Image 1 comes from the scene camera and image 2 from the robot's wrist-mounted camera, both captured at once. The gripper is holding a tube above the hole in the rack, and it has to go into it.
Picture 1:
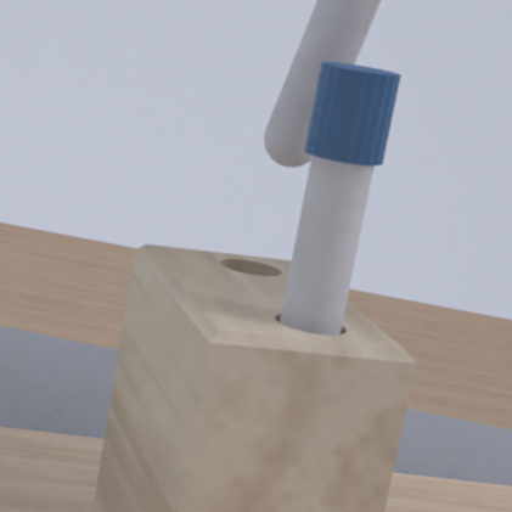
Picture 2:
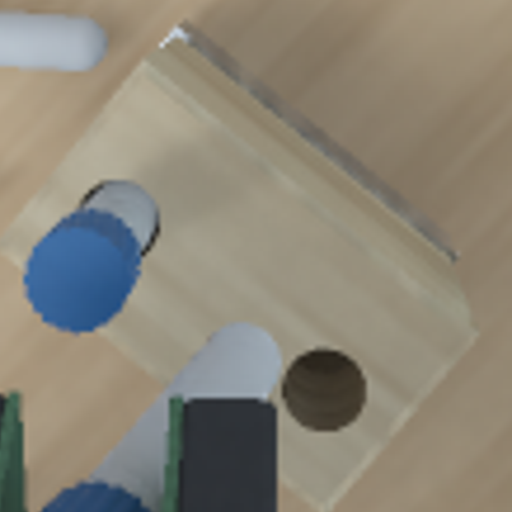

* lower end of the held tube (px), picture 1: (282, 164)
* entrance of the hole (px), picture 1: (250, 267)
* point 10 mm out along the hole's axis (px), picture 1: (261, 210)
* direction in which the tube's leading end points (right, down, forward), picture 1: [-0.32, 0.89, 0.32]
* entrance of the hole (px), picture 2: (324, 390)
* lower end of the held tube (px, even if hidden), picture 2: (250, 351)
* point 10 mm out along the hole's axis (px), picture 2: (324, 411)
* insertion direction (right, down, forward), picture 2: [0.08, -0.10, 0.99]
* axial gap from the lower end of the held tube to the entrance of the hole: 20 mm
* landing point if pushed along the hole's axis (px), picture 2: (256, 314)
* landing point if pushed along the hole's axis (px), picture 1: (259, 285)

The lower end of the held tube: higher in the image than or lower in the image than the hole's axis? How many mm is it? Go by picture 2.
10 mm higher

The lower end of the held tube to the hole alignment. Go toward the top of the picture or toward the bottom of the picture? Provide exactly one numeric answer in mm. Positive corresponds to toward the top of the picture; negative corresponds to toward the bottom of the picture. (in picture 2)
-10

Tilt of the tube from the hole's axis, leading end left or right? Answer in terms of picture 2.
right

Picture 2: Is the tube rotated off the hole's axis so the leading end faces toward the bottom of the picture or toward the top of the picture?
up
